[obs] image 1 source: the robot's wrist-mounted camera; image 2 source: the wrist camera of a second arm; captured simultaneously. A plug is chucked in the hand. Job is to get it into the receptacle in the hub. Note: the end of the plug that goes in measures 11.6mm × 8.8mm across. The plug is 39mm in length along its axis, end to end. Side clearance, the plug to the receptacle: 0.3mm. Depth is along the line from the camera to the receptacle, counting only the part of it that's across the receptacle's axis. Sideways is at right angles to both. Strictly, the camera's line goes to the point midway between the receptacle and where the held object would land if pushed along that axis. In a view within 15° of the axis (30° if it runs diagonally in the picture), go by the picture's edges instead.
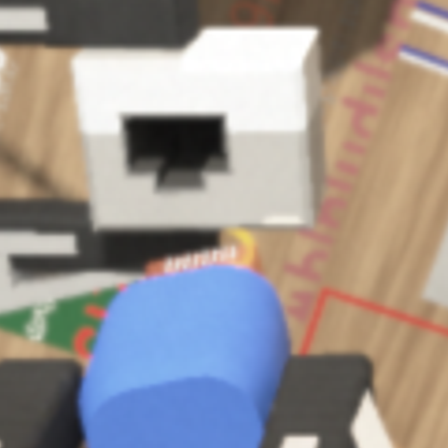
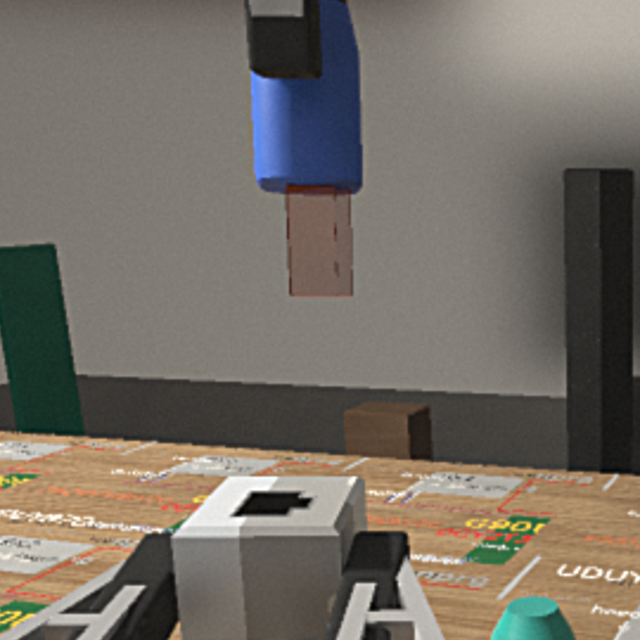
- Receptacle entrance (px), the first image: (176, 144)
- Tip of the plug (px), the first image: (210, 279)
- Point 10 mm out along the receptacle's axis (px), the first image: (159, 169)
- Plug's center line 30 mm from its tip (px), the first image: (186, 400)
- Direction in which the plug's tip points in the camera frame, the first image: [-0.16, -0.39, 0.91]
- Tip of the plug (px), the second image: (314, 296)
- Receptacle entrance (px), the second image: (269, 503)
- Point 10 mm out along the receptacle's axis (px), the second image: (264, 435)
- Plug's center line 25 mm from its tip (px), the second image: (307, 115)
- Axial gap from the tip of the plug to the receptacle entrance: 28.6 mm
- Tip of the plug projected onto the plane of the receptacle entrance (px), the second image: (324, 486)
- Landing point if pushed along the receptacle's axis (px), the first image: (251, 193)
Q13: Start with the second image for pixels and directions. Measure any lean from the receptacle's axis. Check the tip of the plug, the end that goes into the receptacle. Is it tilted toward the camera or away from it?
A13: Toward the camera
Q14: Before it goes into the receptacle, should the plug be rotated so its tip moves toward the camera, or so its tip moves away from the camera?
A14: It should be rotated so its tip moves away from the camera.
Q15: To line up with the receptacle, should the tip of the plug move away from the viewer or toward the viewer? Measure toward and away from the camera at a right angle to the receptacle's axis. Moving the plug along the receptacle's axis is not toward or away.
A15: Toward
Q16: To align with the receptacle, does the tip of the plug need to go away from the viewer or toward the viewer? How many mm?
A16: Toward, 7.2 mm
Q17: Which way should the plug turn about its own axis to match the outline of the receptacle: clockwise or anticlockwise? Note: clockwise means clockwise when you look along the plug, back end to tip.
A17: Clockwise
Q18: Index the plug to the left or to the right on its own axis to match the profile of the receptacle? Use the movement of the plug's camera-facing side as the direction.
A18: Left
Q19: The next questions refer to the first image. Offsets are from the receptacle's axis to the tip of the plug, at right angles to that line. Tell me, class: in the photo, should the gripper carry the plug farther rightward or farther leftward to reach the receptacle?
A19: It should carry it farther leftward.
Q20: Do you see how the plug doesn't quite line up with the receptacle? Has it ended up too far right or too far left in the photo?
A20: It's ended up too far right.
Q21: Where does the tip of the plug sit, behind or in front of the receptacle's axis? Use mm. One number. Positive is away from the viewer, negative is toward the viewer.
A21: 1.0
